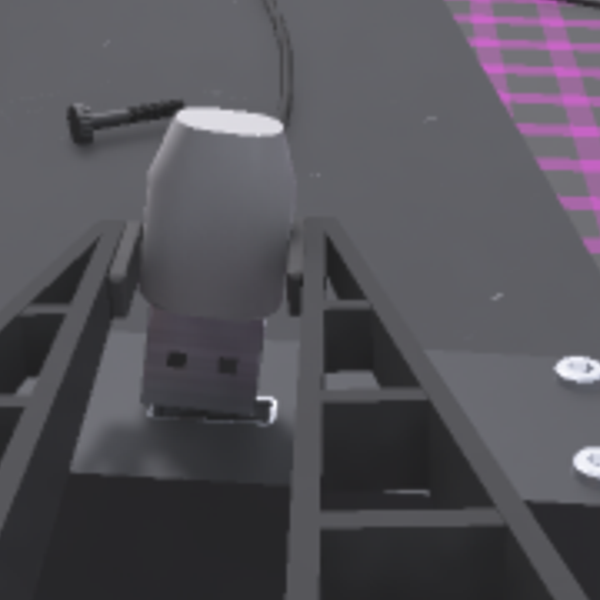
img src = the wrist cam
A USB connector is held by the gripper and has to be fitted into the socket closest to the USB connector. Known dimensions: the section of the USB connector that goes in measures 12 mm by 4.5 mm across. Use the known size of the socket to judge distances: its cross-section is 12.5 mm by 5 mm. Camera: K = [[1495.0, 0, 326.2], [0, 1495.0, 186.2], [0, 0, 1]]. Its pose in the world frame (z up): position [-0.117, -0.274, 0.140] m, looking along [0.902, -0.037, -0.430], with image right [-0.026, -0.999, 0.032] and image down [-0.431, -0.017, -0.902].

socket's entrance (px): [212, 408]
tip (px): [198, 401]
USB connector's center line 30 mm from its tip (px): [228, 133]
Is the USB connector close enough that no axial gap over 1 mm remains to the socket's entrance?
yes
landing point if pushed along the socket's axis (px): [198, 406]
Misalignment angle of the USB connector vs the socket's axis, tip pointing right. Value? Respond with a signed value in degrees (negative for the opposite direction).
-5
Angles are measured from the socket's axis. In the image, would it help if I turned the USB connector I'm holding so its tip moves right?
Yes
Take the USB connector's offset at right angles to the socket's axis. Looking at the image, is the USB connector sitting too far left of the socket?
Yes
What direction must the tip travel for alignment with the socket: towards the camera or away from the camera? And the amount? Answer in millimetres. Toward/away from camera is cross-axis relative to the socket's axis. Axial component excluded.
0 mm
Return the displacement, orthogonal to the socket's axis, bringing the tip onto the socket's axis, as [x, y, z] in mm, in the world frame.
[-0.3, -1.5, 0.0]
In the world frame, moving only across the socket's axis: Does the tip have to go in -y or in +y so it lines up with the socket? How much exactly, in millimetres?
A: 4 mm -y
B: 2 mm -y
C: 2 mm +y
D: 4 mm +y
B
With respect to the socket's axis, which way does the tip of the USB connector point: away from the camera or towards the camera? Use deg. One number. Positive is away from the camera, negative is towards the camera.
0
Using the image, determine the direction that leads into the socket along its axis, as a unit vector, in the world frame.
[-0.09, 0.01, -1.00]
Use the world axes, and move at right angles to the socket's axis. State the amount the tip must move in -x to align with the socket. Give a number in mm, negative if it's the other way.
0
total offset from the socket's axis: 2 mm
